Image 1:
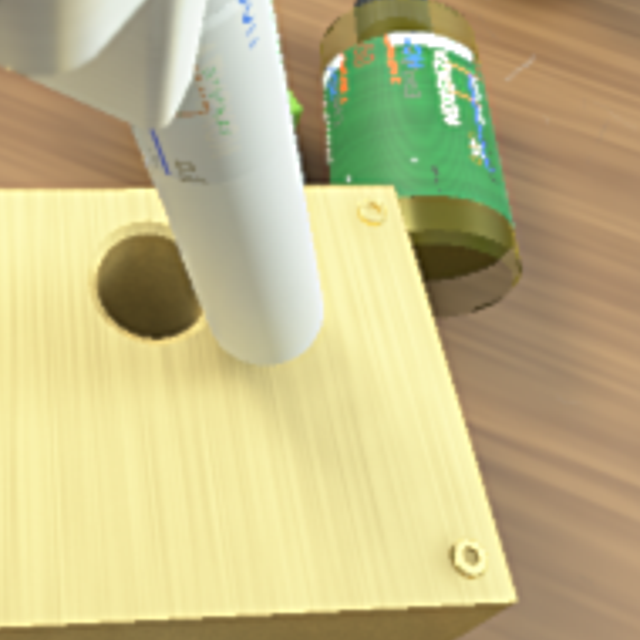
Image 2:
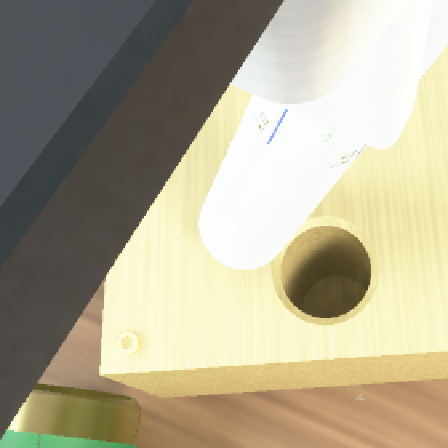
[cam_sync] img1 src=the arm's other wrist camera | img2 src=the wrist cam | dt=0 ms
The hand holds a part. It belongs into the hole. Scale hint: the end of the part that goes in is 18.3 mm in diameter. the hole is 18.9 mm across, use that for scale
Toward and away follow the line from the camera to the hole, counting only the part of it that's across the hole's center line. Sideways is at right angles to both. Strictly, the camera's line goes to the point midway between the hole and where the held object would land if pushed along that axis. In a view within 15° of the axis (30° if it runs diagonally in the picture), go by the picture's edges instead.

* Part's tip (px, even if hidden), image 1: [264, 309]
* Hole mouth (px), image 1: [153, 280]
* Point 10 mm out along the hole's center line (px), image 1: [161, 251]
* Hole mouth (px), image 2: [325, 269]
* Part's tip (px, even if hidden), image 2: [243, 225]
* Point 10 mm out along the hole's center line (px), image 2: [322, 258]
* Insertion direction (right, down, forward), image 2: [0.07, 0.47, 0.88]
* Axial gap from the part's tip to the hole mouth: 7 mm
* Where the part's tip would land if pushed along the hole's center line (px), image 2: [247, 233]
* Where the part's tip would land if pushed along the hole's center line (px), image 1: [255, 327]
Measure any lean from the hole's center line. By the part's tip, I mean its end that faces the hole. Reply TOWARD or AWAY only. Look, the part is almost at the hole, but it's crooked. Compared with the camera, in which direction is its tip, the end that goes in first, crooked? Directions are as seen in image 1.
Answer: AWAY
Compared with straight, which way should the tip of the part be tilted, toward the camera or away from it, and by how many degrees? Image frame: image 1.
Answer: Toward the camera, 10°
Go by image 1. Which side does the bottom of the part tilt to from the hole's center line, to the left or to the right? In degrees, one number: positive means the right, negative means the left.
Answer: +16
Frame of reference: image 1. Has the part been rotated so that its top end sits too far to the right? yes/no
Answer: no
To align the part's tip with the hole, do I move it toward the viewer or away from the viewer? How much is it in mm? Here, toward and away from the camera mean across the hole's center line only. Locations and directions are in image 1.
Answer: 0 mm
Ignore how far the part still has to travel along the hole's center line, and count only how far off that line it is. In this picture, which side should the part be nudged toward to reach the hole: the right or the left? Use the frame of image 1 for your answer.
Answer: It should be nudged toward the left.
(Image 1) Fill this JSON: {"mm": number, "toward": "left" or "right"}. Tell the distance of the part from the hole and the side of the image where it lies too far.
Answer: {"mm": 18, "toward": "right"}
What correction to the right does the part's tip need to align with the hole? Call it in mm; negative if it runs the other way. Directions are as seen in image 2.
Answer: +16
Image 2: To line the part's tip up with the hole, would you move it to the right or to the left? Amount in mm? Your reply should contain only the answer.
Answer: Right, 16 mm
